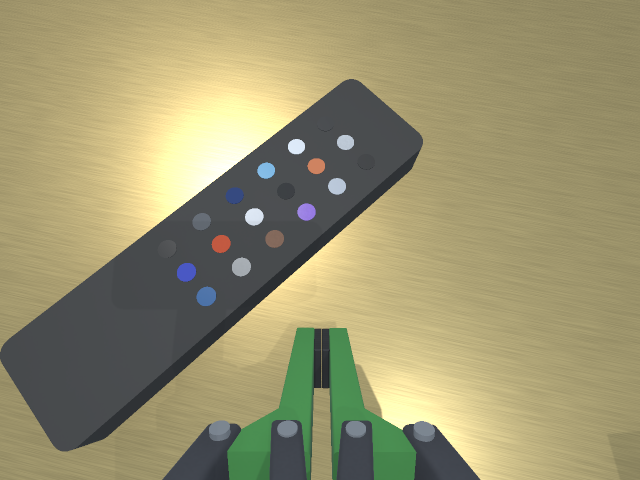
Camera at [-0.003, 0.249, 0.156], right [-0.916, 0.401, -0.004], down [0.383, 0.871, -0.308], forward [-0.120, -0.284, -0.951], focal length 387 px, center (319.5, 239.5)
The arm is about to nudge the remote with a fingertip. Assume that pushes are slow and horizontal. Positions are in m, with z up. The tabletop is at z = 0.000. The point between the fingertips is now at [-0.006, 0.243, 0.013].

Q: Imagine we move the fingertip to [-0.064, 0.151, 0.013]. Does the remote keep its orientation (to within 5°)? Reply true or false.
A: false
